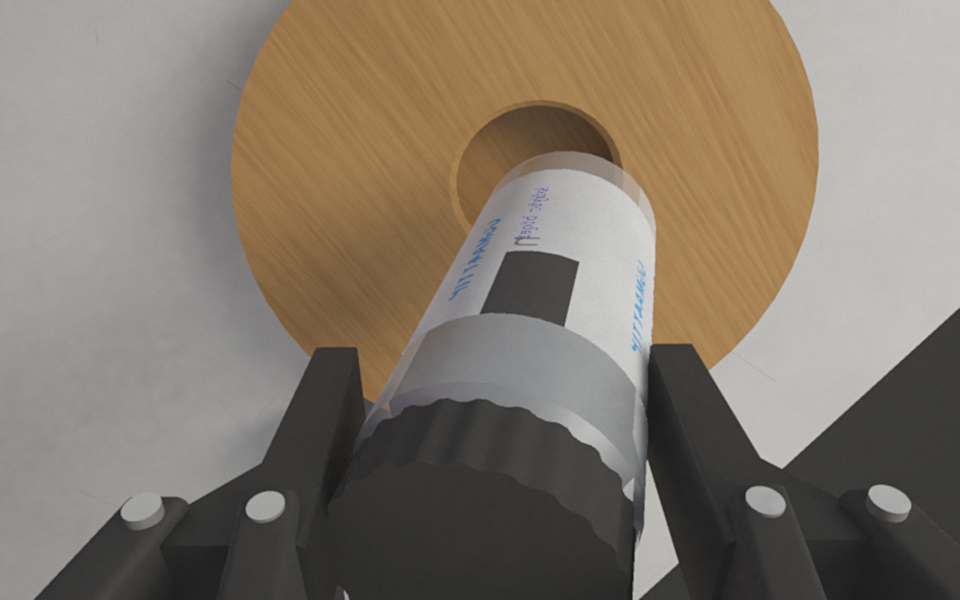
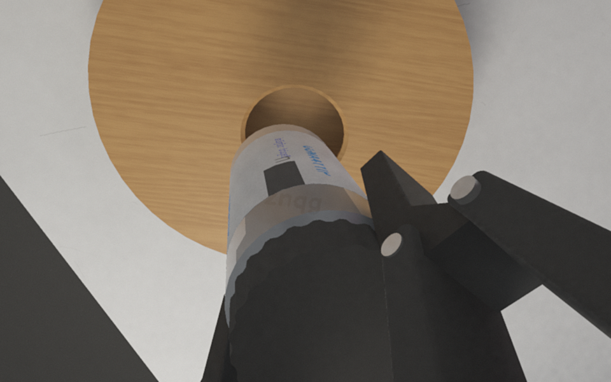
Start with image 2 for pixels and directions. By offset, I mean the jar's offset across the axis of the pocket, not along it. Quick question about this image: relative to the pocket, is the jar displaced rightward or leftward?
It's displaced leftward.

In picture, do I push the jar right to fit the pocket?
Yes

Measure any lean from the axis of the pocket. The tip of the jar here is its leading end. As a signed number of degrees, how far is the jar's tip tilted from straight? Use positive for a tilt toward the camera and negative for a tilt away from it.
-11.3°

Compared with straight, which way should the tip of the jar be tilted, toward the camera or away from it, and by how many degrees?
Toward the camera, 11.3°

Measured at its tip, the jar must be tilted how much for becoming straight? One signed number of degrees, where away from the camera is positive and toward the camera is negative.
-11.3°

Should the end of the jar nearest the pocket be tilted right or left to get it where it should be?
right

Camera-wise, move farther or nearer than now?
Nearer
